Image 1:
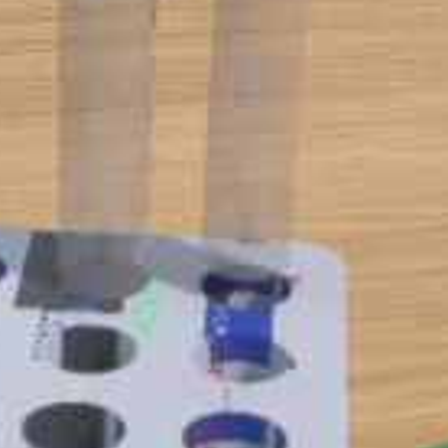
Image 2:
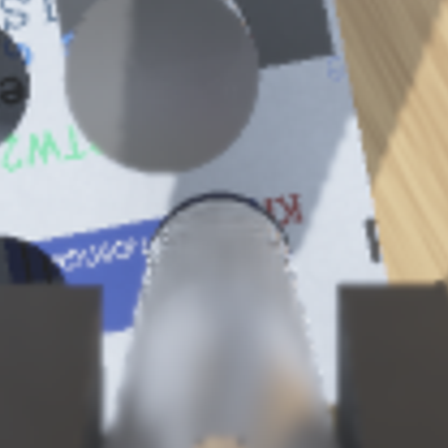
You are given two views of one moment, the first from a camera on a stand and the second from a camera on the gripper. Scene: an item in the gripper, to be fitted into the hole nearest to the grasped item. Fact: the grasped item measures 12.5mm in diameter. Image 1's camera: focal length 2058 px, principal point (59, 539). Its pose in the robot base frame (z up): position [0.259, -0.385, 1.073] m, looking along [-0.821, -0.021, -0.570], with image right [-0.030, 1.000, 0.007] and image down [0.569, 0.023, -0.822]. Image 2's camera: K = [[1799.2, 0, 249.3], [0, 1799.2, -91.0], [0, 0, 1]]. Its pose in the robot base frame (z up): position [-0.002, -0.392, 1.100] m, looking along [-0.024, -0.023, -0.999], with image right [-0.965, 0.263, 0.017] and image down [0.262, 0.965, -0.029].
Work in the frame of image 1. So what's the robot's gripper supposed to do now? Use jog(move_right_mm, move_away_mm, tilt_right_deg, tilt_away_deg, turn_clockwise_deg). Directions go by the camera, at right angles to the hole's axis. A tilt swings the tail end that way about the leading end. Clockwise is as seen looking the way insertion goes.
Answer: jog(0.2, 0.0, 0, 0, 0)
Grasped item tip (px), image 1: (246, 261)
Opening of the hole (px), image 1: (245, 286)
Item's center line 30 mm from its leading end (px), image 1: (259, 51)
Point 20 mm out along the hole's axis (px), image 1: (254, 151)
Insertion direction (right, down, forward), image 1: [-0.01, 0.82, 0.57]
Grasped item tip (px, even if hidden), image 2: (219, 271)
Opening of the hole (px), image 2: (219, 266)
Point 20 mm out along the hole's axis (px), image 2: (219, 309)
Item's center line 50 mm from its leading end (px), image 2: (220, 416)
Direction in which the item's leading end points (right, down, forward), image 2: [-0.02, 0.03, 1.00]
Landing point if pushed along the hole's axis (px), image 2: (219, 263)
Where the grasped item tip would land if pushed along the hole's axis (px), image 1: (244, 286)
